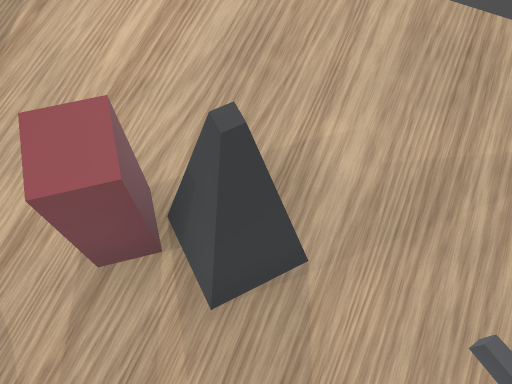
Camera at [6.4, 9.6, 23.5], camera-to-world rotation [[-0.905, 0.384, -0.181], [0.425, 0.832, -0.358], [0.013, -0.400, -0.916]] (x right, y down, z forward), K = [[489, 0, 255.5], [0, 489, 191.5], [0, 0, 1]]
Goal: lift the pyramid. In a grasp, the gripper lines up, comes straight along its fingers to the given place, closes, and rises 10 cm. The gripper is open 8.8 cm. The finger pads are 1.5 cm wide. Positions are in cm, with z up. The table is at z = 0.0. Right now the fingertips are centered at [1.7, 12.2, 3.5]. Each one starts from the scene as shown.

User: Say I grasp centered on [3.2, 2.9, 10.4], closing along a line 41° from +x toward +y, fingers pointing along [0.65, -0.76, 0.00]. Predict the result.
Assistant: It slips out as the fingers close.

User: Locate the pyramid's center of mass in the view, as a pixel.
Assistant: [234, 214]

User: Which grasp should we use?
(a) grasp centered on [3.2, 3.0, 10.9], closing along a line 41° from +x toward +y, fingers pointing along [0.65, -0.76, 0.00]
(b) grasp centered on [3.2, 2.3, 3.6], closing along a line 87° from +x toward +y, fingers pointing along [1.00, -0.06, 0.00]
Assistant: (b)
